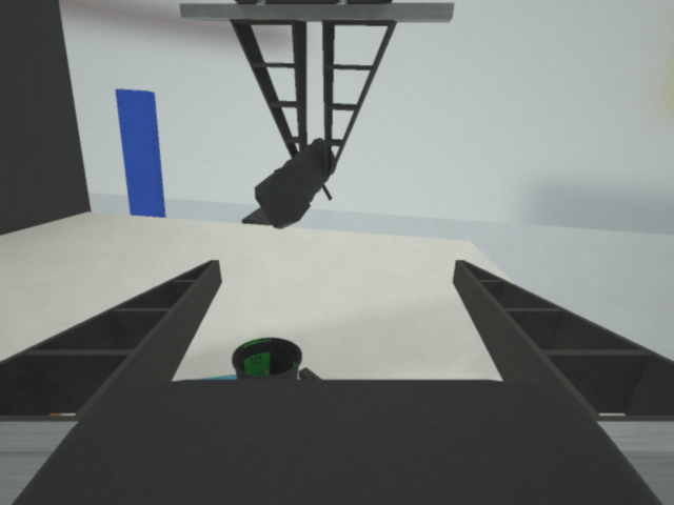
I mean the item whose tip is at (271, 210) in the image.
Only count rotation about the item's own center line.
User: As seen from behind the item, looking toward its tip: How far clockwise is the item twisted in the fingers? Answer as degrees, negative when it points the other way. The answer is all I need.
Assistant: 30

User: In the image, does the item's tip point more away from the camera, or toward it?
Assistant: toward

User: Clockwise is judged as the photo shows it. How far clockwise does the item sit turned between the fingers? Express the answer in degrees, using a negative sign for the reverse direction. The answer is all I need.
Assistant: -30

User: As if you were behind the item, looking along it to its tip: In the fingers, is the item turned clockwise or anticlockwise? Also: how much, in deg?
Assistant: 30° clockwise
